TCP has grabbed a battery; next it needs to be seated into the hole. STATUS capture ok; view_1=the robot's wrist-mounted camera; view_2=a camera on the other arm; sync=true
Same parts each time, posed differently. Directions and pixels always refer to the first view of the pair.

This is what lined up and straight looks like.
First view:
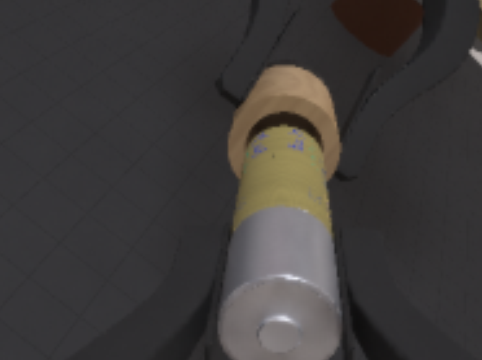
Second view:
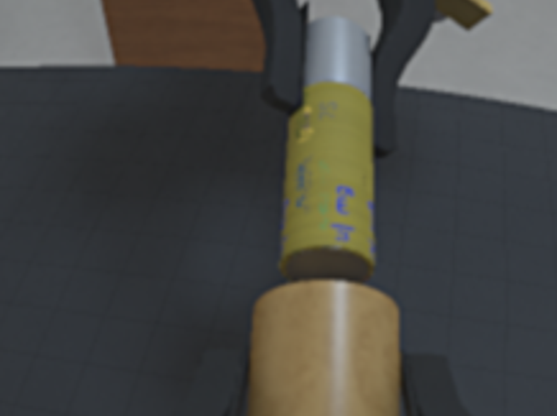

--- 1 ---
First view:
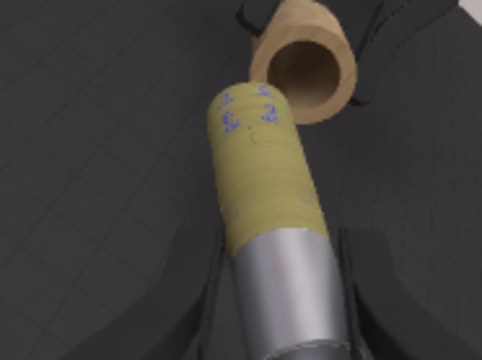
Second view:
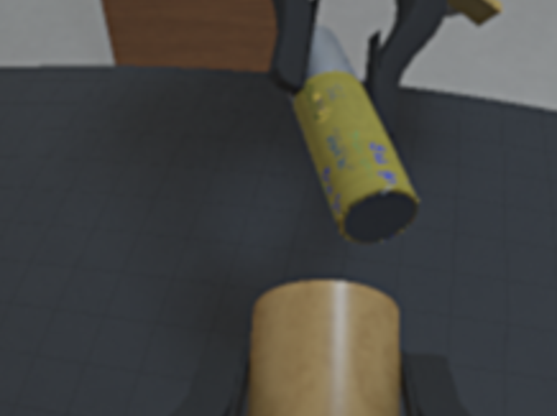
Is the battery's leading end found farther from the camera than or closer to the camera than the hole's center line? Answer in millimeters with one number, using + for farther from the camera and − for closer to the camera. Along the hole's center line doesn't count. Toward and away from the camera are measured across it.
-1.2

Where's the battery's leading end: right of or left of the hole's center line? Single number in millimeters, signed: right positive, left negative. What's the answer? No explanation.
-13.8

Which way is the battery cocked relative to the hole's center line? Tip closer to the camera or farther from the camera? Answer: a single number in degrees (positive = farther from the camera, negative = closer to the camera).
-16.3
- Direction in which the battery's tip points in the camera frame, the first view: [-0.17, -0.74, 0.65]

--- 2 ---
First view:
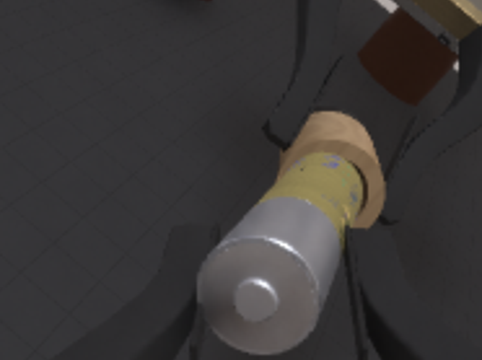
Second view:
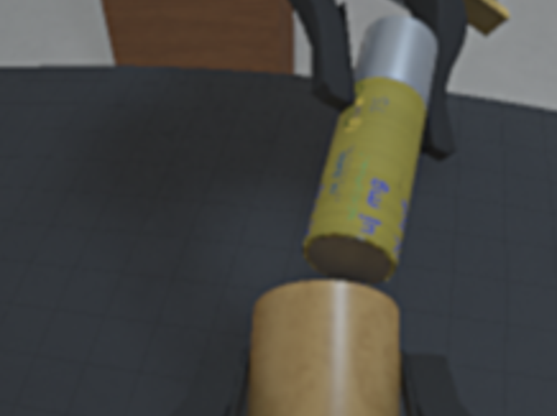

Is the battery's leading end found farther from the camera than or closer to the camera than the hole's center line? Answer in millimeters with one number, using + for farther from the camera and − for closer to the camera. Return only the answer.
-4.3

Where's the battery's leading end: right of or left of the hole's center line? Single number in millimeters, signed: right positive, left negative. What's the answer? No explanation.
-1.6

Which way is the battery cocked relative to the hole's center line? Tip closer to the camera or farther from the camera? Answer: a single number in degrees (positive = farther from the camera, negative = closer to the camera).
6.8
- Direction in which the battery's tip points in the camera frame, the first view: [0.21, -0.31, 0.93]

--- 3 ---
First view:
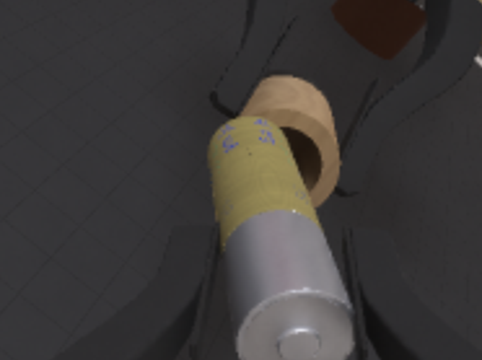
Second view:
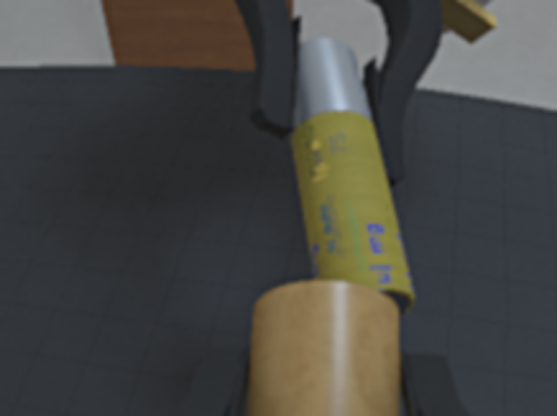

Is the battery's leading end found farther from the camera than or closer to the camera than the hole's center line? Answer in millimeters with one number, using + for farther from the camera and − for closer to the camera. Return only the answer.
-2.9

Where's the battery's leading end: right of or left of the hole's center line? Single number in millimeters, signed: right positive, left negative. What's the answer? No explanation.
-7.8

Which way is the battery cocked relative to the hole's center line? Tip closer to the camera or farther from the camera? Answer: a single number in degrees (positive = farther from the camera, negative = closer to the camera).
-3.5
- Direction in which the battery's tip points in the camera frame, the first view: [-0.15, -0.54, 0.83]
